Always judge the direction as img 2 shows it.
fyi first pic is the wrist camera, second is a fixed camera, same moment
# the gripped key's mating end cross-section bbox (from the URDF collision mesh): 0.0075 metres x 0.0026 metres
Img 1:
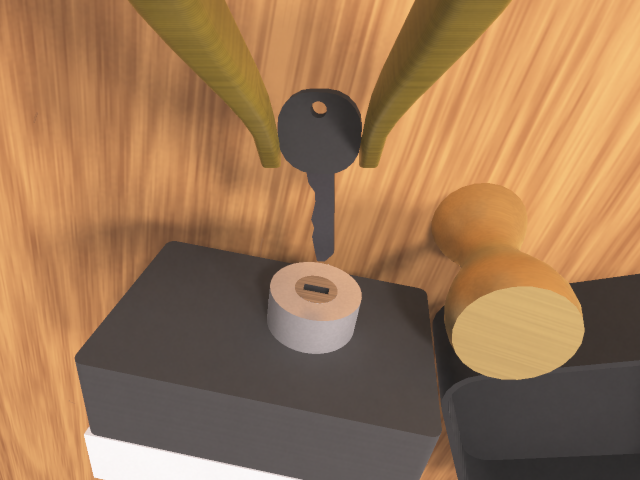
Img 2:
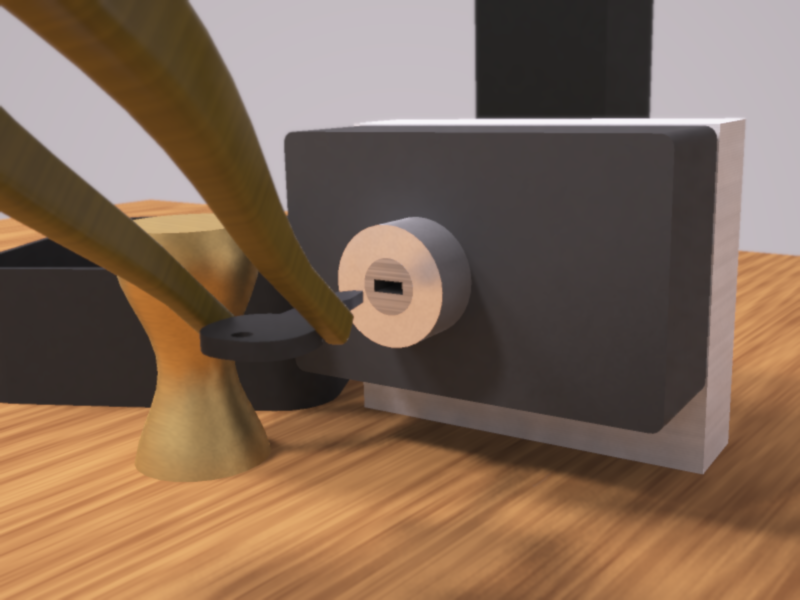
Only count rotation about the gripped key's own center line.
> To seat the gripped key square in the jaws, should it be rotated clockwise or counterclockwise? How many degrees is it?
8° counterclockwise
